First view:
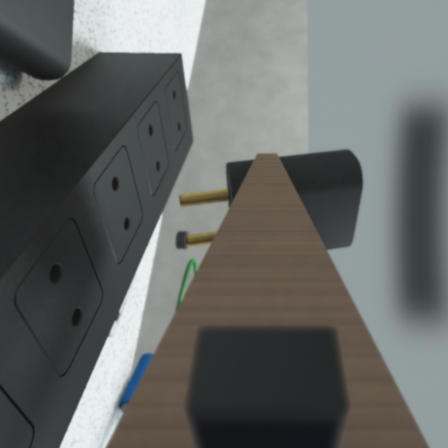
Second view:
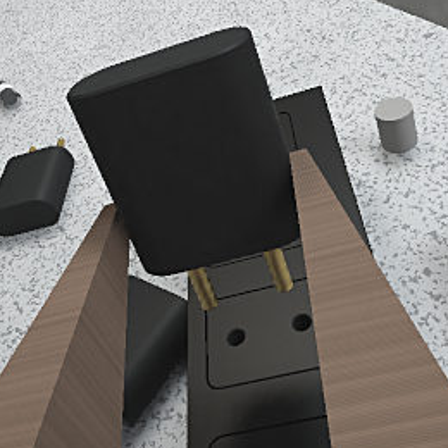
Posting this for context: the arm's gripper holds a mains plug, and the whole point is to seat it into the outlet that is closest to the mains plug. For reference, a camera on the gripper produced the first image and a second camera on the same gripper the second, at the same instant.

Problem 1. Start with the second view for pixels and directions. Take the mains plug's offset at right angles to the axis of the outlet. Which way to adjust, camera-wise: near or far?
Far.
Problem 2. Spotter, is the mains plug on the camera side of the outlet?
Yes
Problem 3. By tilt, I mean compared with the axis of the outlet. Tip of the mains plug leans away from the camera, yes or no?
No
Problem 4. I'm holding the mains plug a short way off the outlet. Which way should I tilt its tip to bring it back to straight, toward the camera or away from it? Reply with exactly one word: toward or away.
away
